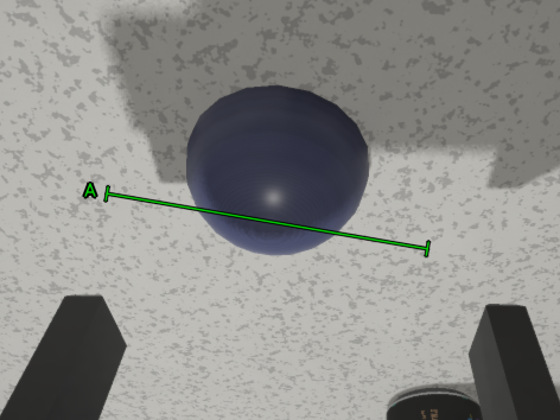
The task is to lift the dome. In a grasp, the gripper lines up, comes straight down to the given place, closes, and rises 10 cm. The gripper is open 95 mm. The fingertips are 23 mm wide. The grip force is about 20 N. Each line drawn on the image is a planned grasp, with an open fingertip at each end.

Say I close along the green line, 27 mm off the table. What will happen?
It slips out of the fingers as they lift.
